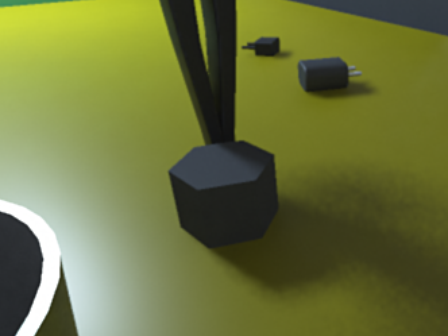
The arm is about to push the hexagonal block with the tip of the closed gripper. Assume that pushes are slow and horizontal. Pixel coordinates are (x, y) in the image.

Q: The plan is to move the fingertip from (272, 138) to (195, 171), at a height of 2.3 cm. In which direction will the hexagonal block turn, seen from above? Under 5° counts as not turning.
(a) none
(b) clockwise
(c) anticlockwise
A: c
